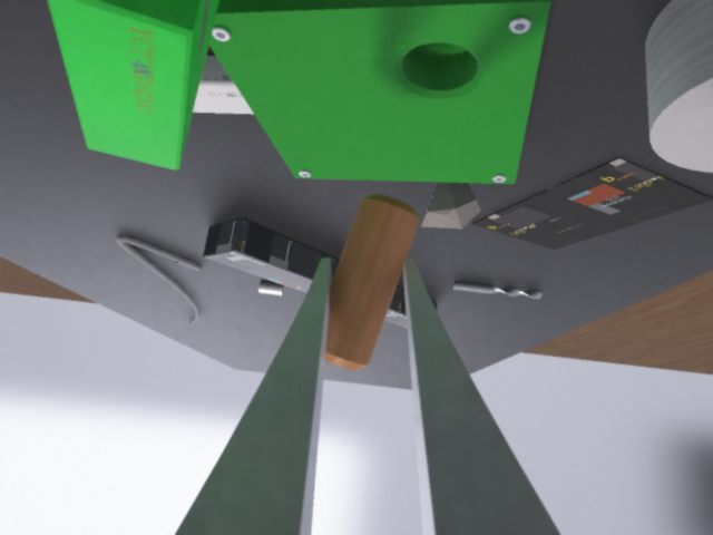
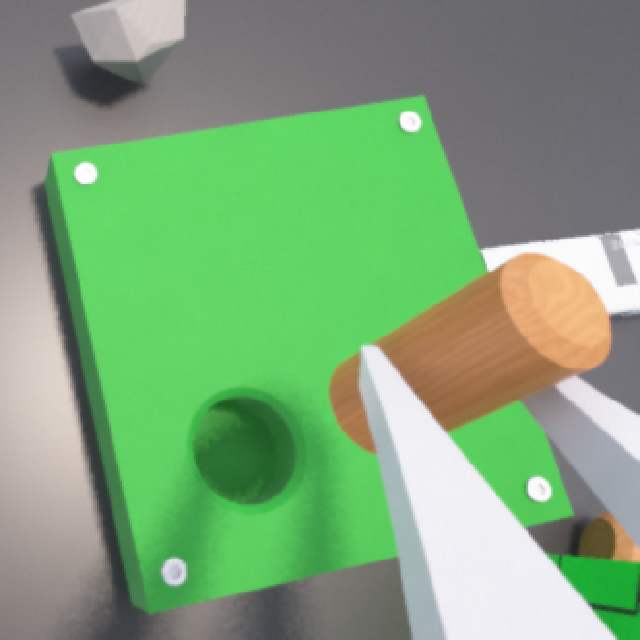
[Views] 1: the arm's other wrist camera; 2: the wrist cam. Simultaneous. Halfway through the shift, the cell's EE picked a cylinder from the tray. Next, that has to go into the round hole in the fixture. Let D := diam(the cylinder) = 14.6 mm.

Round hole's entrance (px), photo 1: [438, 73]
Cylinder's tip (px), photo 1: [393, 202]
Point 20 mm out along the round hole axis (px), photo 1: [432, 144]
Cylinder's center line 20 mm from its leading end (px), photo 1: [364, 282]
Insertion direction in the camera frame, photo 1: [0.11, -0.95, 0.30]
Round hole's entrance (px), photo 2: [247, 449]
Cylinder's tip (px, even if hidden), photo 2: [365, 409]
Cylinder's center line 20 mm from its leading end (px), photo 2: [455, 362]
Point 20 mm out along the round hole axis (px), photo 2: [283, 442]
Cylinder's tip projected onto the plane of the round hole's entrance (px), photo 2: [287, 427]
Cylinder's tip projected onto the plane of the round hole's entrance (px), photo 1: [406, 79]

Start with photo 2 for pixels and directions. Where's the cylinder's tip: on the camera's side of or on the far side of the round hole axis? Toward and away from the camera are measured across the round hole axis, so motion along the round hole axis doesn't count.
Far side

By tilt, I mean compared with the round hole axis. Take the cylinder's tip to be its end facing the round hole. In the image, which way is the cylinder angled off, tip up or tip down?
Tip down

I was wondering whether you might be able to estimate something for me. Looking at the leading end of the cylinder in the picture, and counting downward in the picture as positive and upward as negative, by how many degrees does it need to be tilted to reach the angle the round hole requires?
-9.8°

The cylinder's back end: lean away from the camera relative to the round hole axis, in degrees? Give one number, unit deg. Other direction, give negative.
15.6

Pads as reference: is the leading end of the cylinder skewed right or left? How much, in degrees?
19.7 degrees left
